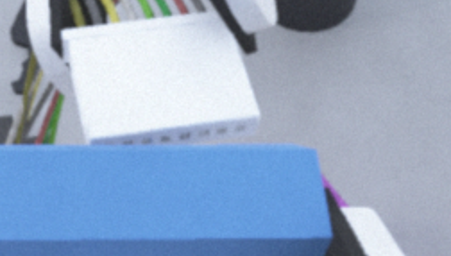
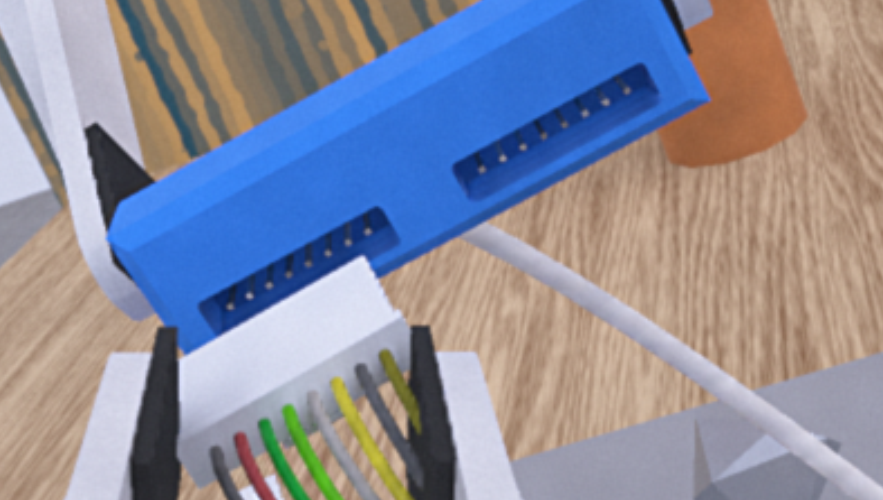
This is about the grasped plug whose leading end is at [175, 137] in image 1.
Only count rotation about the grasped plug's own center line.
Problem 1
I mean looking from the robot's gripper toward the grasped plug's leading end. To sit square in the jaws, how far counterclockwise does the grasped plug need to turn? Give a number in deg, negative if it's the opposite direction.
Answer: -29
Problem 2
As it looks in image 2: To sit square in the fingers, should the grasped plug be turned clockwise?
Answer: Yes
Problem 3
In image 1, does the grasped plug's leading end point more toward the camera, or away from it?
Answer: Toward
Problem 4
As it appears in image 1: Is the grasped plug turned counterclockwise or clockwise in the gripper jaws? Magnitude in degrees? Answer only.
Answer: Clockwise, 29°
